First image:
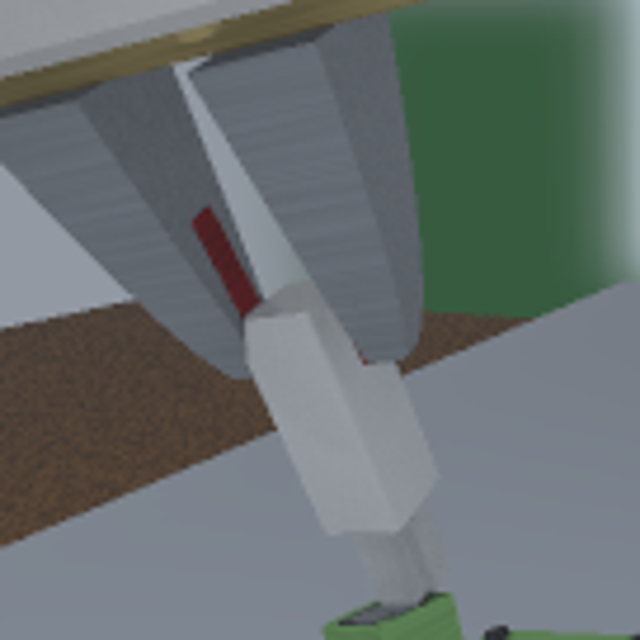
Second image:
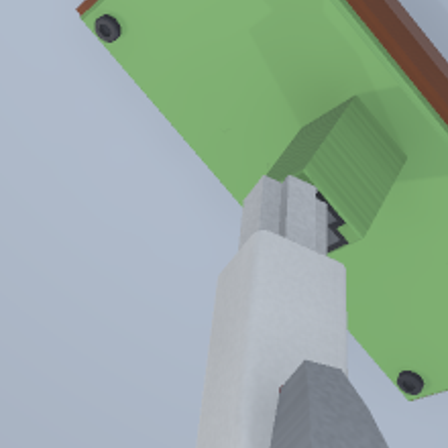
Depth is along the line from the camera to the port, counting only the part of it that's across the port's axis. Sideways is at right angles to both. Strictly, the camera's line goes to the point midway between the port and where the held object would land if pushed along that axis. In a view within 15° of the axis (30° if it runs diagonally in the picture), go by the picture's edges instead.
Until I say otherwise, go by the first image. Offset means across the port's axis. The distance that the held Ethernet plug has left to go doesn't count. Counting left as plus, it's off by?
-5.4 mm
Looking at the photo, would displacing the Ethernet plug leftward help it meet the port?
Yes
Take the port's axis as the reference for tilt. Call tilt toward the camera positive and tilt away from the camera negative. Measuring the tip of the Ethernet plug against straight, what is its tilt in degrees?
-20°
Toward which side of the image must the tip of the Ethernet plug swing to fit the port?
Left
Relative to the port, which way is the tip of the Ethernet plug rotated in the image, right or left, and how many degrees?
Right, 8 degrees
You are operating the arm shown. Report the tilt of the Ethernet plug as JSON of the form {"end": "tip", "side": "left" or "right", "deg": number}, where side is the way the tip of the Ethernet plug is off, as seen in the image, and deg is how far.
{"end": "tip", "side": "right", "deg": 8}
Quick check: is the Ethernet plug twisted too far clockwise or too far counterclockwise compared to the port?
counterclockwise
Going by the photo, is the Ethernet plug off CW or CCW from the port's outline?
It's off 15° CCW.
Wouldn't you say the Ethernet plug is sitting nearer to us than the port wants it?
No
